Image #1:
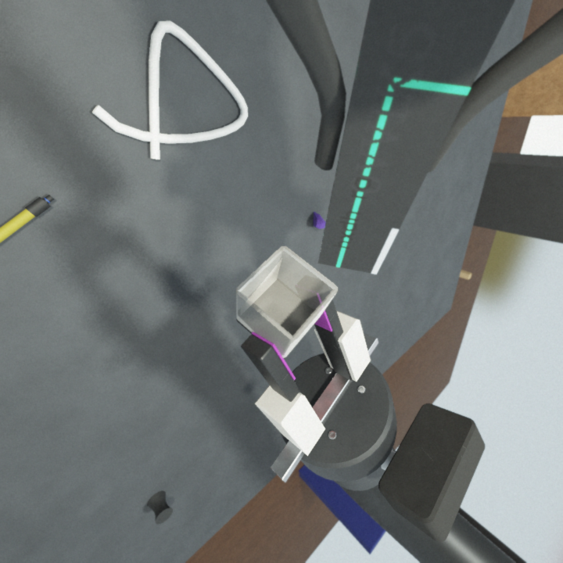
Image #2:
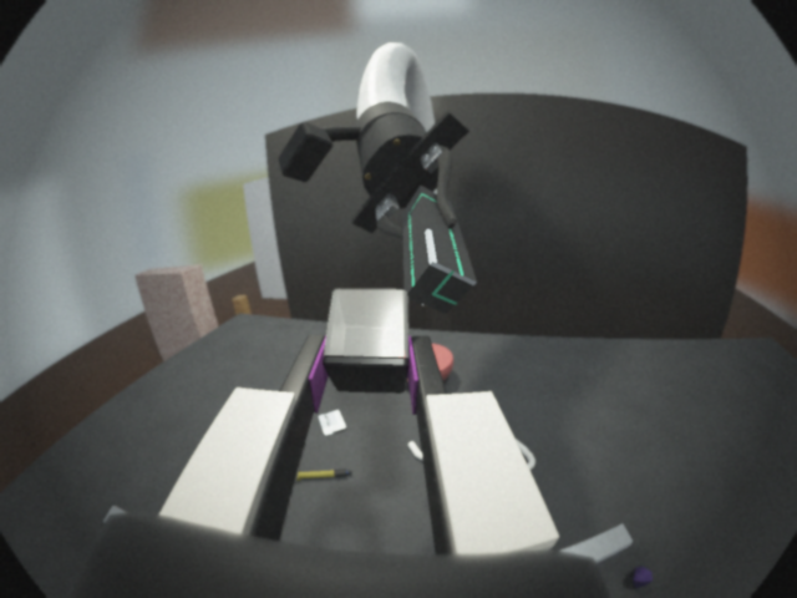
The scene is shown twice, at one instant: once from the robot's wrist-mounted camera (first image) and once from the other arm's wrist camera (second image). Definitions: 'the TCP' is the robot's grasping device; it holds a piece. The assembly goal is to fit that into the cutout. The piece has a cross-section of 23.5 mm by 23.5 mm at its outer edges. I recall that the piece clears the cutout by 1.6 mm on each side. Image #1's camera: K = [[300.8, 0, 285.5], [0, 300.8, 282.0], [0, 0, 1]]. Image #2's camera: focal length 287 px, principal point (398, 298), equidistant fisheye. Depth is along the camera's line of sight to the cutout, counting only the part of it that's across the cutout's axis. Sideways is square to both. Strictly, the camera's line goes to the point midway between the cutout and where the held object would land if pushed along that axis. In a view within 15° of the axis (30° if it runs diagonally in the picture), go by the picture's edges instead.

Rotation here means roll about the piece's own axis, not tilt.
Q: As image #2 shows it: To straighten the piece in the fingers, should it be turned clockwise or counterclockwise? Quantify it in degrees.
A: 11 degrees clockwise
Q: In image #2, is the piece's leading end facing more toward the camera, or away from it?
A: Toward
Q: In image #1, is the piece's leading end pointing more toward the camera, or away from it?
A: Away
